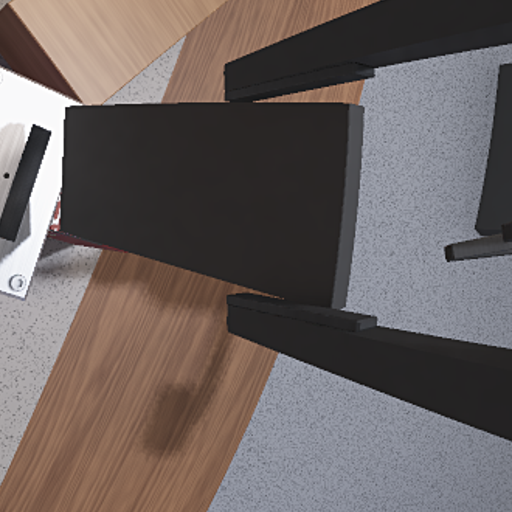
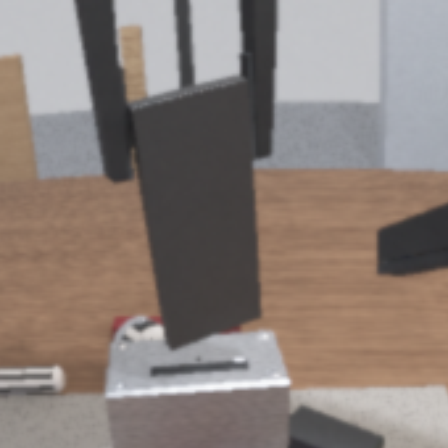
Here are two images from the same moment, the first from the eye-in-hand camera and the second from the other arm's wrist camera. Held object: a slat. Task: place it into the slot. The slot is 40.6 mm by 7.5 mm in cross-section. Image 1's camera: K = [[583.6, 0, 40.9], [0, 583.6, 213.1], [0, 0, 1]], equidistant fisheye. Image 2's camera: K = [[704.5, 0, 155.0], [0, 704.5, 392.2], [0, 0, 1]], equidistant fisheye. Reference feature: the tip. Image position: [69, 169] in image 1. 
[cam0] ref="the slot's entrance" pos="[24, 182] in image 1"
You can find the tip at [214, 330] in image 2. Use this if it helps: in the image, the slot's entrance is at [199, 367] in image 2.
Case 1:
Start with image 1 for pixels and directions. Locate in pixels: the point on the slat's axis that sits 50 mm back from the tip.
[180, 184]
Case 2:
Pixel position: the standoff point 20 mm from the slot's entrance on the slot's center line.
[45, 180]
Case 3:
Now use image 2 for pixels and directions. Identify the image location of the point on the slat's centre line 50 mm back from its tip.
[202, 219]
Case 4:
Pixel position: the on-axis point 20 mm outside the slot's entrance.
[197, 325]
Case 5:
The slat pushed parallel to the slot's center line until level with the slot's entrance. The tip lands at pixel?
[215, 374]
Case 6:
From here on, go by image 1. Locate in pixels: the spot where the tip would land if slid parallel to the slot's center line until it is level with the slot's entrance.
[45, 172]
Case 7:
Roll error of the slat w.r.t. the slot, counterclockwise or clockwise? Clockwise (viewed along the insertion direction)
Counterclockwise
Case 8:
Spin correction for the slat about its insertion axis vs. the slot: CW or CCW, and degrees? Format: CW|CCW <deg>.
CW 20.5
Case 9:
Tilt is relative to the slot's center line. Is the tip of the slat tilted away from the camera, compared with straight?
No
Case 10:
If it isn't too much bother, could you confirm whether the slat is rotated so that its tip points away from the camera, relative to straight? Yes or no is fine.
No
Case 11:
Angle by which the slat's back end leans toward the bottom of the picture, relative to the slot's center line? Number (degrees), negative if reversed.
7.9
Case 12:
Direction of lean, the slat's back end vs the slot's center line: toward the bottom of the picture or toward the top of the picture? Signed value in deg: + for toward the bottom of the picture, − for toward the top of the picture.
7.9
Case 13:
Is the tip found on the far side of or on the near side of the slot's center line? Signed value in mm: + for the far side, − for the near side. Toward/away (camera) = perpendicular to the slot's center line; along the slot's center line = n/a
8.2
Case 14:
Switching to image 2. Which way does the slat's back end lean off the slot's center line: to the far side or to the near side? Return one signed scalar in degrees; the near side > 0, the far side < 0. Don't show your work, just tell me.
10.7
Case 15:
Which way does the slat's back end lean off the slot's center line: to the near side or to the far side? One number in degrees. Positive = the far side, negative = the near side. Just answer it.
-10.7
